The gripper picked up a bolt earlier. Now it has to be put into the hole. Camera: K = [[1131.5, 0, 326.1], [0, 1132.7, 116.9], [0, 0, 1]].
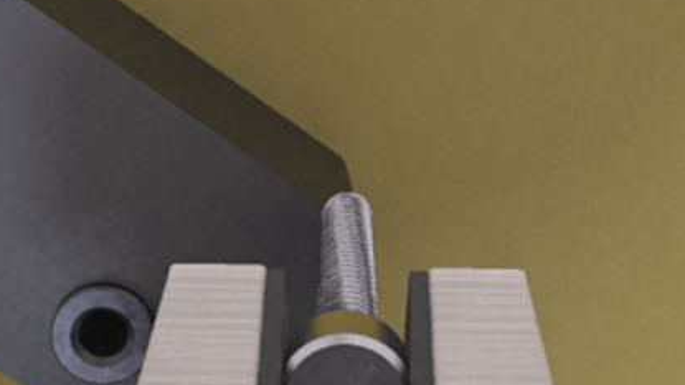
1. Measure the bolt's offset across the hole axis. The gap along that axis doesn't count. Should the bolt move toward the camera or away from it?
away
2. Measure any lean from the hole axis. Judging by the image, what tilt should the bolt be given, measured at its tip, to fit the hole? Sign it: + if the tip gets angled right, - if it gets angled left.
-3°
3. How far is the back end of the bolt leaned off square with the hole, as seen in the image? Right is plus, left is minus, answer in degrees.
-3°
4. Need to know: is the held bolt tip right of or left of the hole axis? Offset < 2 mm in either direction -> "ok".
right
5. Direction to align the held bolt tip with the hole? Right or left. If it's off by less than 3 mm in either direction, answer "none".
left
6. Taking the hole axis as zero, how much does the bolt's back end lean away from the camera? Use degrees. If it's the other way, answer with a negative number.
+7
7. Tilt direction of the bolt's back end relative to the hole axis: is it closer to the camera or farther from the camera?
farther
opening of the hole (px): (102, 337)
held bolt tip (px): (347, 214)
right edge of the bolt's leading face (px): (372, 217)
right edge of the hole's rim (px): (127, 340)
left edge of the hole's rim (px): (76, 334)
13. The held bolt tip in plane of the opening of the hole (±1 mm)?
no
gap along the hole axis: 7 mm
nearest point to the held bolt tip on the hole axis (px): (93, 361)
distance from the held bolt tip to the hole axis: 36 mm
